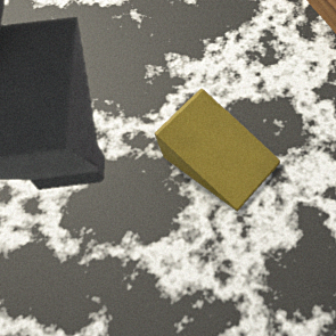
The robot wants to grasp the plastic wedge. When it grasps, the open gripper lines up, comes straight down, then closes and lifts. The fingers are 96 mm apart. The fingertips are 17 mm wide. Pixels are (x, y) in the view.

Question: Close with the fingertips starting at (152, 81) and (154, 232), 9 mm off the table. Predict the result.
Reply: It slips out as the fingers close.
